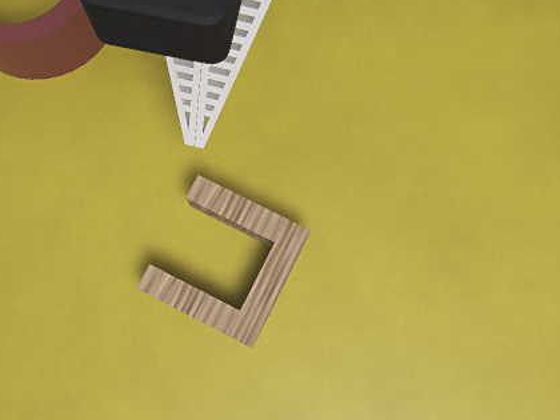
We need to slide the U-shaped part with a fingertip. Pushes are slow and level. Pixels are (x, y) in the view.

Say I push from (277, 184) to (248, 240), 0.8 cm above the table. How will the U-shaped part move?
It slides along with almost no turn.
